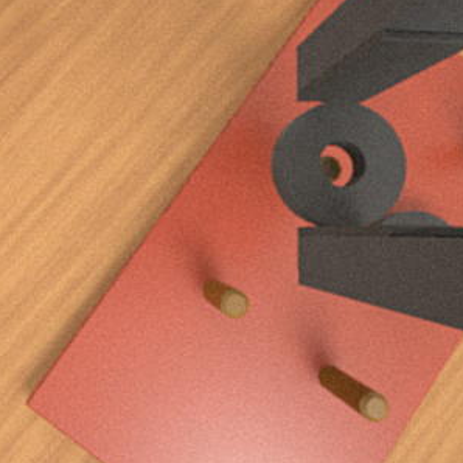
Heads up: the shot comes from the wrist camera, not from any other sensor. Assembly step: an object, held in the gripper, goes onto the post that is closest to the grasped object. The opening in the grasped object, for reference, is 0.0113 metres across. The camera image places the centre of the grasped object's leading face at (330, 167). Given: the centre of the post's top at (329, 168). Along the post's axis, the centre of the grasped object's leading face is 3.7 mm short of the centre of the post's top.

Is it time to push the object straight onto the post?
Yes. It's lined up and straight, so push it straight on.
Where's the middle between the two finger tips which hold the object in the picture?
(328, 164)
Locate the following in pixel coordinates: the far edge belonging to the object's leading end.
(387, 150)
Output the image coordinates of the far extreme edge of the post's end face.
(338, 166)
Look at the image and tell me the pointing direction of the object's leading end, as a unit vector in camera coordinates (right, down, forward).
[-0.02, 0.11, 0.99]
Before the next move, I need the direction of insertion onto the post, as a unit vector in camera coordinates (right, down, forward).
[-0.02, 0.11, 0.99]
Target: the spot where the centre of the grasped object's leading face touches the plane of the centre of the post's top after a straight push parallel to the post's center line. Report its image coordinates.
(324, 169)
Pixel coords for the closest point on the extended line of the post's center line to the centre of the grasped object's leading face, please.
(335, 167)
